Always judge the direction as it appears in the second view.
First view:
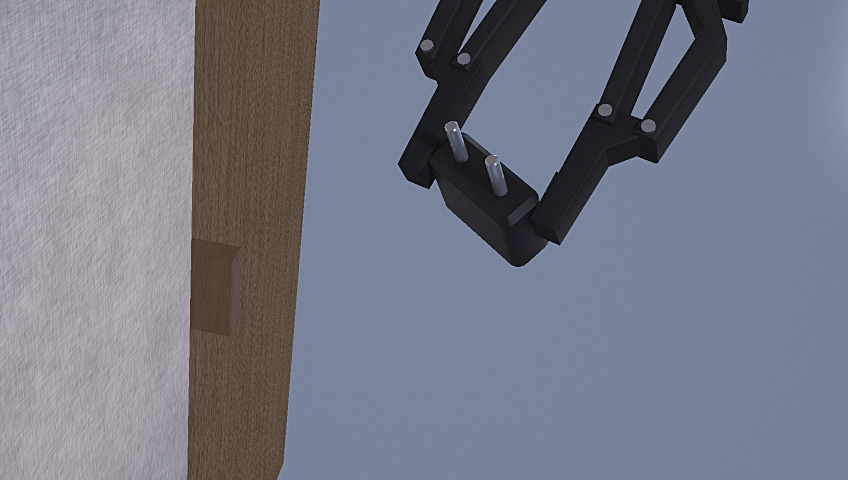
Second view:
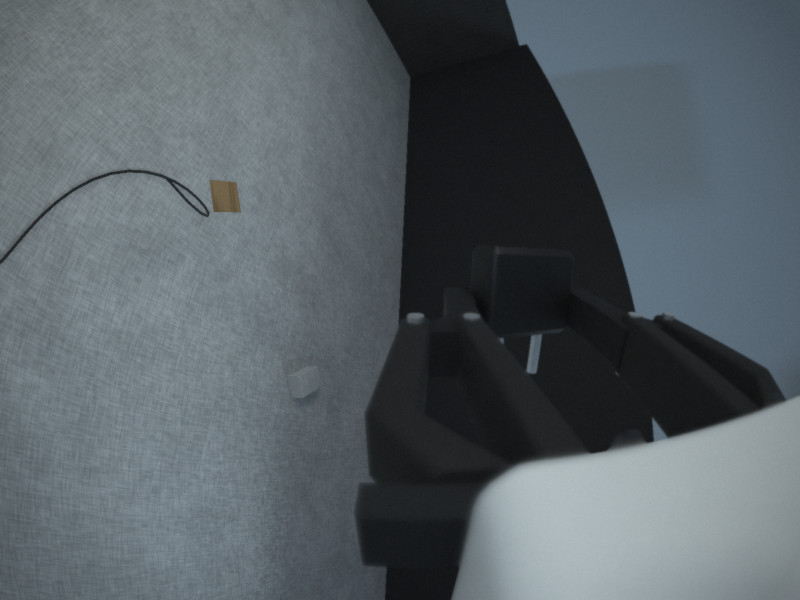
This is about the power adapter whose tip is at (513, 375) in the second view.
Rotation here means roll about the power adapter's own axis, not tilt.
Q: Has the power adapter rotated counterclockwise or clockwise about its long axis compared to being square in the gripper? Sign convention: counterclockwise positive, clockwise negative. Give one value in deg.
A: +18
